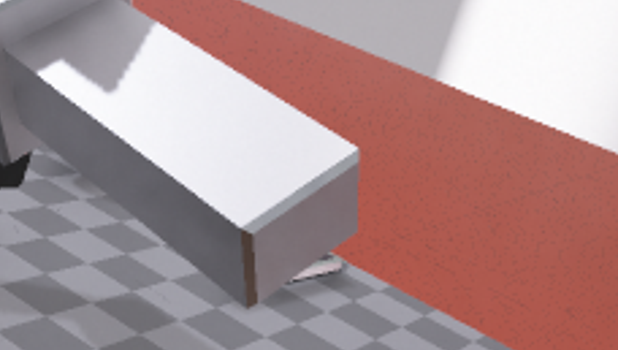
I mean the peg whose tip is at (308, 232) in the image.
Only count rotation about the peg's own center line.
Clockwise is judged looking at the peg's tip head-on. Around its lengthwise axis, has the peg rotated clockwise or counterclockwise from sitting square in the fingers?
counterclockwise

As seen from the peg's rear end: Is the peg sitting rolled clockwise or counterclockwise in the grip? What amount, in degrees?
31° clockwise

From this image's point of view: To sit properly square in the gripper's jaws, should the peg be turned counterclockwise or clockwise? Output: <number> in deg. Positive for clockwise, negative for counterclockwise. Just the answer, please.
31

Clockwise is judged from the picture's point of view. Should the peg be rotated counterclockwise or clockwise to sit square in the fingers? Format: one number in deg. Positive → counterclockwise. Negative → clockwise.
-31

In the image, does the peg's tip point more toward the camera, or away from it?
toward
